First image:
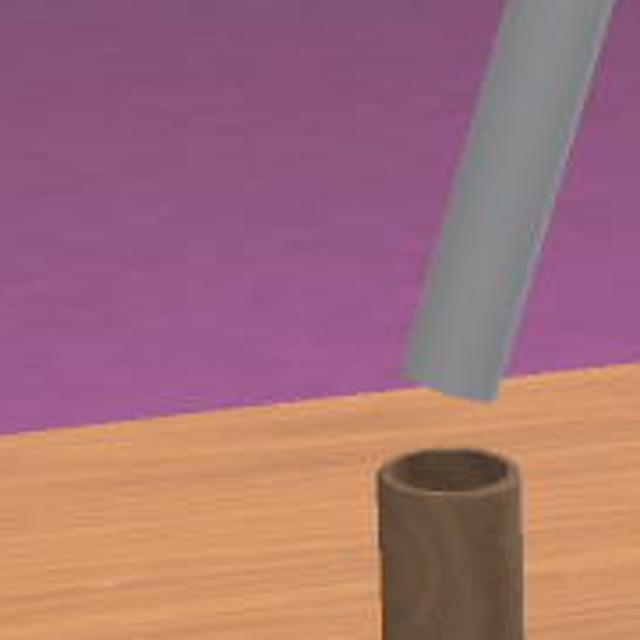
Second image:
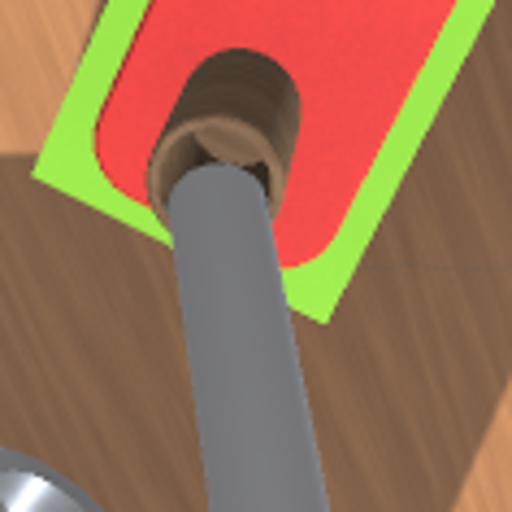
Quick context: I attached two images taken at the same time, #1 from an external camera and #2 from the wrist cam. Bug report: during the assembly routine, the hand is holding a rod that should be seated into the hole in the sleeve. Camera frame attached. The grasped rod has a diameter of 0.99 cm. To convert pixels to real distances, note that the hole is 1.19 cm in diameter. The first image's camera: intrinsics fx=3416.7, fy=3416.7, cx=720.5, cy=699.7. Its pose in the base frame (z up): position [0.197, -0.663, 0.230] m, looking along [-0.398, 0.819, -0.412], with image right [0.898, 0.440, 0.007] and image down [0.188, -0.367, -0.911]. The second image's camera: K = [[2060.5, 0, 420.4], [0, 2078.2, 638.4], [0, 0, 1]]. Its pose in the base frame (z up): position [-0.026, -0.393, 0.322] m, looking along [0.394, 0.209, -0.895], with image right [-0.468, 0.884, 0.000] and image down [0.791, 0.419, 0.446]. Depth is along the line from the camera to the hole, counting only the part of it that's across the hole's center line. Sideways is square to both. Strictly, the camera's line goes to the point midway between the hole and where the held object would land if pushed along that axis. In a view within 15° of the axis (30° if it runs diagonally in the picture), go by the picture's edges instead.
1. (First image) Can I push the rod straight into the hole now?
Not yet. Tilt the rod's rear end 17.6 degrees to the left and 8.9 degrees nearer to the camera, pivoting on its tip. Shift the rod 1.0 mm nearer to the camera. Then push it straight in.
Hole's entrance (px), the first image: (448, 470)
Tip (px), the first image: (447, 385)
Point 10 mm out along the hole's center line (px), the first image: (446, 375)
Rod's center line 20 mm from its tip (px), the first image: (504, 192)
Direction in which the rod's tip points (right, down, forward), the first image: [-0.30, 0.93, 0.23]
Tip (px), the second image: (217, 207)
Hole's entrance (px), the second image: (214, 185)
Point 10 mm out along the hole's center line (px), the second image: (205, 210)
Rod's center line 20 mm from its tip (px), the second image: (237, 323)
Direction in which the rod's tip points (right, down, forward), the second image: [-0.16, -0.68, 0.71]
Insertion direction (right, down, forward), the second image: [0.00, -0.45, 0.90]
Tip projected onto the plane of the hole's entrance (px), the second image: (224, 185)
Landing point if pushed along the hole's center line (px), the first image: (449, 467)
